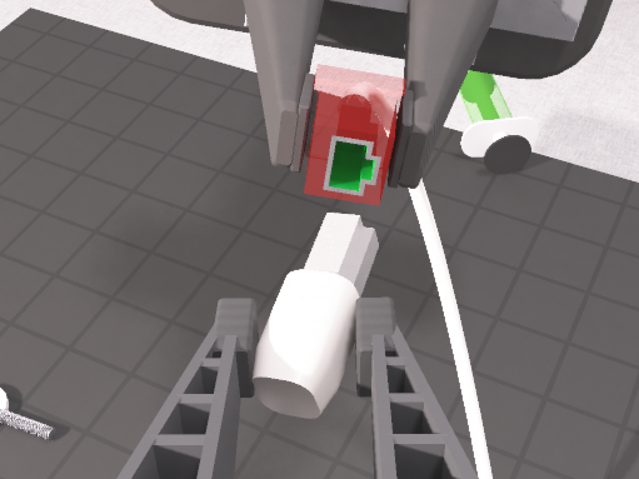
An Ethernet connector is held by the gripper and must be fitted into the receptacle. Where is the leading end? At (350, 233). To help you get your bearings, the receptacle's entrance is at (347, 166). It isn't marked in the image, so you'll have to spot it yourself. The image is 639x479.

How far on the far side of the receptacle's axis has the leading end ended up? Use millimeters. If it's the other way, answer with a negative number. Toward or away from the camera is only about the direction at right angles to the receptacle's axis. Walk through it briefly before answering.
Leading end at (350, 233), receptacle at (347, 166)
Gap along the axis ≈ 26.5 mm
Pushed straight in, it lands at (358, 157)
Its miss has a component of 10.2 px to the near side
Scale that way ≈ 3.98 px/mm
Offset = 10.2 / 3.98 = 2.6 mm
So: -2.6
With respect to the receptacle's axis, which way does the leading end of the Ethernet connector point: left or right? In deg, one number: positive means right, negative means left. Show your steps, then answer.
Leading end at (350, 233)
30 mm back along its center line: (299, 363)
If it were straight, that would be at (338, 343)
The difference has a component of 36.9 px left
At about 5.86 px/mm, that's 36.9 / 5.86 = 6.3 mm
Its tail end leans asin(6.3 / 30) = 12° that way, so its leading end points right
So: 12
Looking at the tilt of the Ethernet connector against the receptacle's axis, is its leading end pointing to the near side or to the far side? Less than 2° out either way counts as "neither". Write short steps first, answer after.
Leading end at (350, 233)
30 mm back along its center line: (299, 363)
If it were straight, that would be at (338, 343)
The difference has a component of 30.5 px to the far side
At about 4.09 px/mm, that's 30.5 / 4.09 = 7.5 mm
Its tail end leans asin(7.5 / 30) = 14° that way, so its leading end points to the near side
So: near side
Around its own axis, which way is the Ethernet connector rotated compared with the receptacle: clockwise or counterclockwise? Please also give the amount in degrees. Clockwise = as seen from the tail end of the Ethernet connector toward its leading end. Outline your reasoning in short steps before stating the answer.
Across its leading end, its midline runs from (328, 231) to (371, 235)
Matched to the receptacle, that would run from (328, 226) to (372, 240)
So it's rolled about 19° counterclockwise
So: 19° counterclockwise
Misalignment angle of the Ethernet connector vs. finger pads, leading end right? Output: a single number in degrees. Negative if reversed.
18
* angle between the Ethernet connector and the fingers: 25°
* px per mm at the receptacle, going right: 4.6
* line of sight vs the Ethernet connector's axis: 53°
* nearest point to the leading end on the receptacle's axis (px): (338, 242)
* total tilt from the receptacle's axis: 19°
